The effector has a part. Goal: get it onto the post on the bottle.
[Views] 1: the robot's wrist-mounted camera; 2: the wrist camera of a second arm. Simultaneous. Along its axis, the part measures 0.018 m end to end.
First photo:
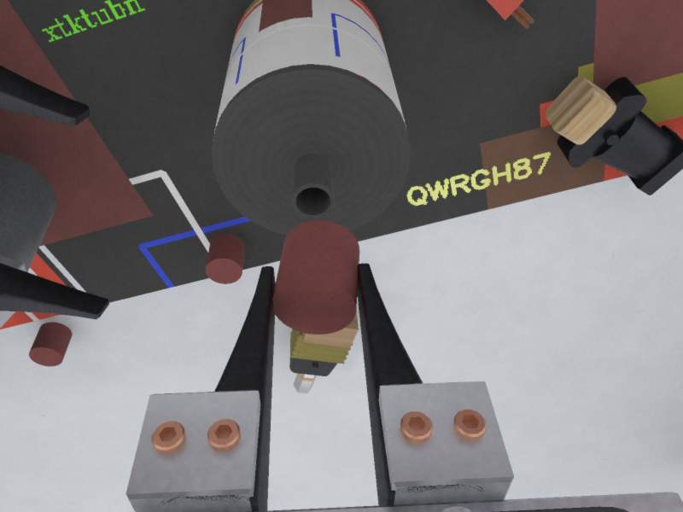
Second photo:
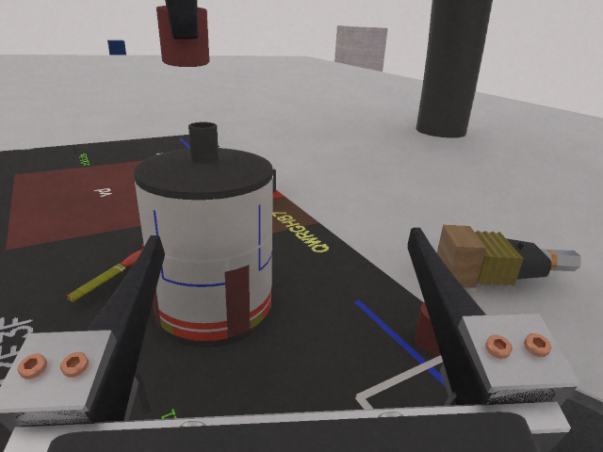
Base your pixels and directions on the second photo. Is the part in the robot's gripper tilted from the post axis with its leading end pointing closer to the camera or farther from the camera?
Farther
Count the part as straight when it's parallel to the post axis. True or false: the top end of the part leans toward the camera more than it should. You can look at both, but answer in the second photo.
True
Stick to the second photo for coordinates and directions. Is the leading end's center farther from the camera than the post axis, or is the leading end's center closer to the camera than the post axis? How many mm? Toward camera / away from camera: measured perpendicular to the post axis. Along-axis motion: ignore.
Farther, 1.7 mm
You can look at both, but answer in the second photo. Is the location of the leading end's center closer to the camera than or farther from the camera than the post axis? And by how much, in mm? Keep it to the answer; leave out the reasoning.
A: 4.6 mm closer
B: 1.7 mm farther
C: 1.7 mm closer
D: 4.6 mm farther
B
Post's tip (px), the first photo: (313, 201)
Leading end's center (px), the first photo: (321, 248)
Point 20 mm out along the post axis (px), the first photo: (314, 251)
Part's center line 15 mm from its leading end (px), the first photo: (315, 296)
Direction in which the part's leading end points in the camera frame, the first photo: [0.07, -0.69, 0.72]
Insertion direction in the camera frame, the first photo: [-0.05, -0.69, 0.72]
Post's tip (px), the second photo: (202, 125)
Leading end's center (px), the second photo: (186, 61)
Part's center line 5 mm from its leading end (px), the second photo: (185, 47)
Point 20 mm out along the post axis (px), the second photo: (199, 73)
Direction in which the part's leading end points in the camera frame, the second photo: [-0.07, 0.83, 0.55]
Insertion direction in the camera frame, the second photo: [-0.04, 0.89, 0.45]
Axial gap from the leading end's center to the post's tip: 24.2 mm
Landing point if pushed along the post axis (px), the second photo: (191, 124)
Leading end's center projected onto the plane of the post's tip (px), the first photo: (319, 187)
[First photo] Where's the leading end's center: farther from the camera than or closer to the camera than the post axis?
Closer
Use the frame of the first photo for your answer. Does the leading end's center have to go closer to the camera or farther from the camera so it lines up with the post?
Farther
